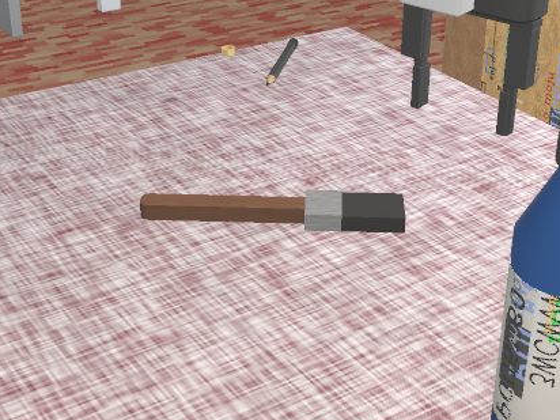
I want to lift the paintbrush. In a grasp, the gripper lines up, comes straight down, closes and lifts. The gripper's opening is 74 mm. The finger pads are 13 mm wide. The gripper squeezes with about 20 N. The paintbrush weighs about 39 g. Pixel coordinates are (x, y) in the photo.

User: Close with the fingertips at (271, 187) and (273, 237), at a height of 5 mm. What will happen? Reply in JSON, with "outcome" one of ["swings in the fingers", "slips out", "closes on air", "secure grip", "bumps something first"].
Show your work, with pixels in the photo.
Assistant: Way in: clear.
The fingers overlap it by 7 mm from their tips.
Width at the pads: 18 mm
Once gripped, the pads press on it head-on.
Weight: about 39 g
Center of mass: (294, 209), 16 mm horizontally from the middle of where it's gripped
The pads can hold that.
Answer: {"outcome": "secure grip"}
